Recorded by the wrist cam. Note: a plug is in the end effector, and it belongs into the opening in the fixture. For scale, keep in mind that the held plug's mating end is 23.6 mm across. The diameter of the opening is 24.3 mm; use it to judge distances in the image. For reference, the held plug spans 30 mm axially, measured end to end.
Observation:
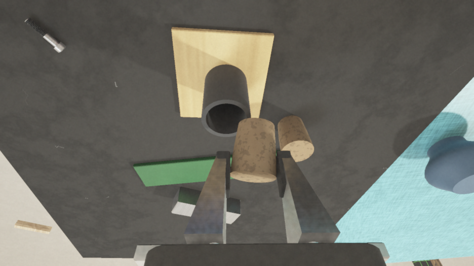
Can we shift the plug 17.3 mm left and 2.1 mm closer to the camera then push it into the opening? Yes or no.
No. Tilt the plug's rear end 9° right and 21° closer to the camera, pivoting on its leading end. Then make that move, and push it straight in.

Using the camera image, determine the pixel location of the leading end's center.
(256, 126)

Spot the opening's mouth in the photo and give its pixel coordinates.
(226, 119)

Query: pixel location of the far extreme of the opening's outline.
(228, 133)

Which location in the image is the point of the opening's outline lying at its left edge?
(206, 121)

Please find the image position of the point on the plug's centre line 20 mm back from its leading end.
(254, 158)

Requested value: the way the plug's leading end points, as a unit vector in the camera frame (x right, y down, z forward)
[0.09, -0.91, 0.41]

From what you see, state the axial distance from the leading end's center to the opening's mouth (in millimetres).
5.4

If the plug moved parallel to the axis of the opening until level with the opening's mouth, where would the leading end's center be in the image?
(255, 120)
